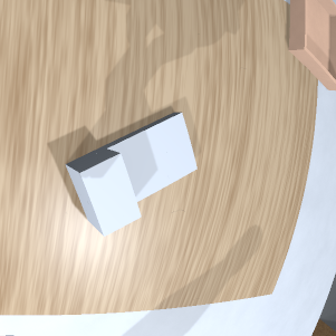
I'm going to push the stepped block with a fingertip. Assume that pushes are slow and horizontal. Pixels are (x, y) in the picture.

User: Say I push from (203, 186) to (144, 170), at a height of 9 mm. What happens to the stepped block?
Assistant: It slides, and turns counterclockwise by about 35° (seen from above).
